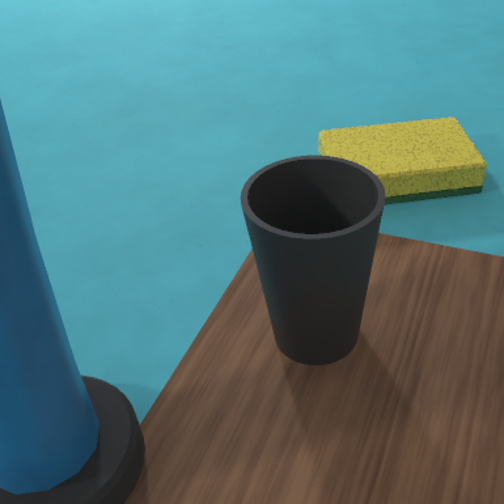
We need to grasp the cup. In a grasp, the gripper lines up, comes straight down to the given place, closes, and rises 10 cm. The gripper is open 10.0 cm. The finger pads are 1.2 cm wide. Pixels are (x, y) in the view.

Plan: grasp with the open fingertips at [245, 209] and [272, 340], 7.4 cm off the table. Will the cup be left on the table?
Yes
